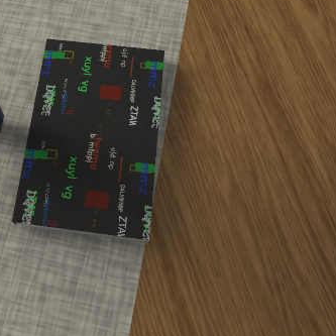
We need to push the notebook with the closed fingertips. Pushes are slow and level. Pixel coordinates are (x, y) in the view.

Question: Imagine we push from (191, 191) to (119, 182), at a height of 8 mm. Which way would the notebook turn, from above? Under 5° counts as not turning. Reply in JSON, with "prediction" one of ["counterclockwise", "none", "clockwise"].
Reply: {"prediction": "clockwise"}

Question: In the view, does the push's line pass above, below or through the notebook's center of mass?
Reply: Below it
